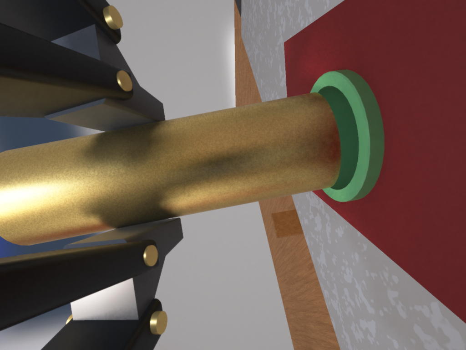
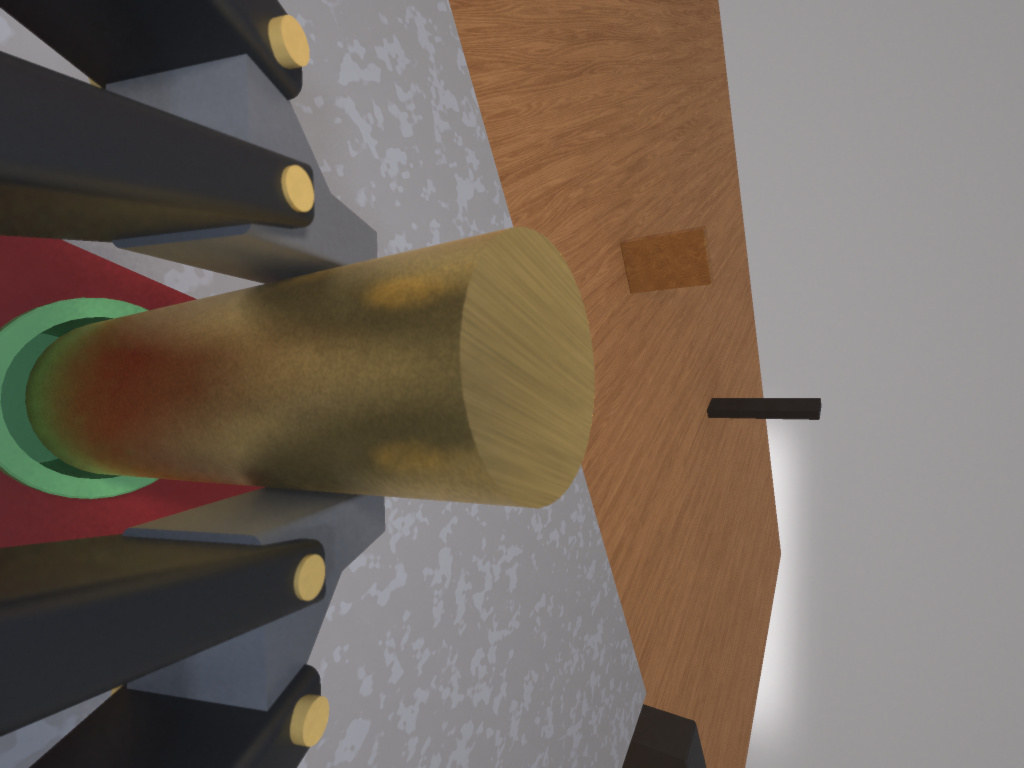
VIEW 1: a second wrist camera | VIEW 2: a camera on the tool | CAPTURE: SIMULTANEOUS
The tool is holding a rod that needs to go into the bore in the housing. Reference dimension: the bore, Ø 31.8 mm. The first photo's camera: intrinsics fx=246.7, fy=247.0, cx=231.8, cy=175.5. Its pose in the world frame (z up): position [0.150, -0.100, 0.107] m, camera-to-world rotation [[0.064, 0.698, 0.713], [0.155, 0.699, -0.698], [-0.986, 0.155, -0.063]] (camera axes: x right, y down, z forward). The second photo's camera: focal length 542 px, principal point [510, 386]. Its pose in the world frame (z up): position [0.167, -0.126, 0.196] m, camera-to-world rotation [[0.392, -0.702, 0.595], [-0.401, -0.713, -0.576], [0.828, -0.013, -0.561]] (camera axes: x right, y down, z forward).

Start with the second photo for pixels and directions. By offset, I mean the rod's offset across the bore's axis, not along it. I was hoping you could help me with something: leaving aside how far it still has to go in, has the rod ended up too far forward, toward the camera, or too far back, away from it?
back

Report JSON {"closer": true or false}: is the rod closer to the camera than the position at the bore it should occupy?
{"closer": false}

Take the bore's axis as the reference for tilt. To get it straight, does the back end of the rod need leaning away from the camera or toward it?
Toward the camera

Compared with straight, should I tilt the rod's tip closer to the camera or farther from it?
Farther from the camera.

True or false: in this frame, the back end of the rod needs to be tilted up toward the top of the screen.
False

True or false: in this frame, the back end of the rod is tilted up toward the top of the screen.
True
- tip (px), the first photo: [318, 141]
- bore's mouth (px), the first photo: [328, 139]
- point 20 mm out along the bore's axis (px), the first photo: [265, 149]
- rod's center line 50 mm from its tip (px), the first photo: [162, 171]
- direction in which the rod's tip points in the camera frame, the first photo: [0.98, -0.19, 0.01]
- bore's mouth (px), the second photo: [108, 397]
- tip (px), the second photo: [122, 397]
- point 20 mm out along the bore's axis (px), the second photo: [155, 397]
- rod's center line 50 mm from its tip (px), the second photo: [286, 385]
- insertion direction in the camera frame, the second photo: [-0.83, 0.01, 0.56]
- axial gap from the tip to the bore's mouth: 2.8 mm
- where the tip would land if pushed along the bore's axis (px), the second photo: [116, 397]
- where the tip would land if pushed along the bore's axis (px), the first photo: [326, 140]

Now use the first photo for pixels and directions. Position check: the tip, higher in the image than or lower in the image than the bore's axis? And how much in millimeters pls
lower, 0.1 mm
